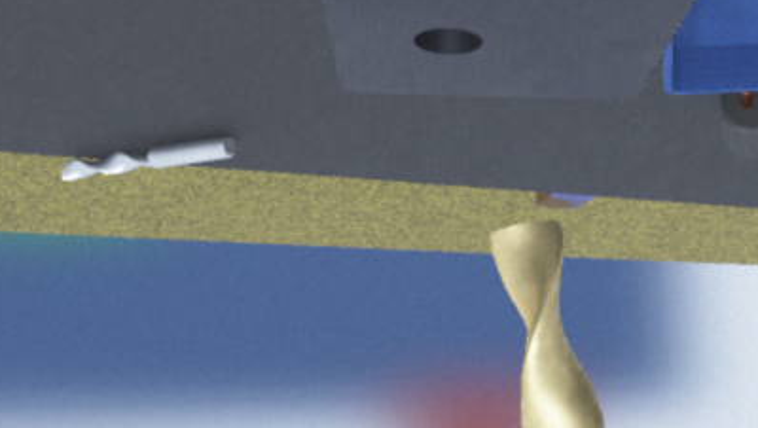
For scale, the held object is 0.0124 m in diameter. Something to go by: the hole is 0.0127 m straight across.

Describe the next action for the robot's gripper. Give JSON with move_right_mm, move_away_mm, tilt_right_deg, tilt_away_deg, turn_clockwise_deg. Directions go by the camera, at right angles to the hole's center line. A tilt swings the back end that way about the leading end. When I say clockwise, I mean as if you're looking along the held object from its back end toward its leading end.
{"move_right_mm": -14.5, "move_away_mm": -1.2, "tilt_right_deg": -11, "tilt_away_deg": 11, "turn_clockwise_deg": 0}

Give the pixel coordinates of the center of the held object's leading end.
(525, 229)

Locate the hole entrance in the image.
(448, 41)

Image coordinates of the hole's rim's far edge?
(449, 54)

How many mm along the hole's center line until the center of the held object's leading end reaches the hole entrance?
34.4 mm

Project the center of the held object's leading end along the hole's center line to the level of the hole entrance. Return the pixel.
(526, 45)
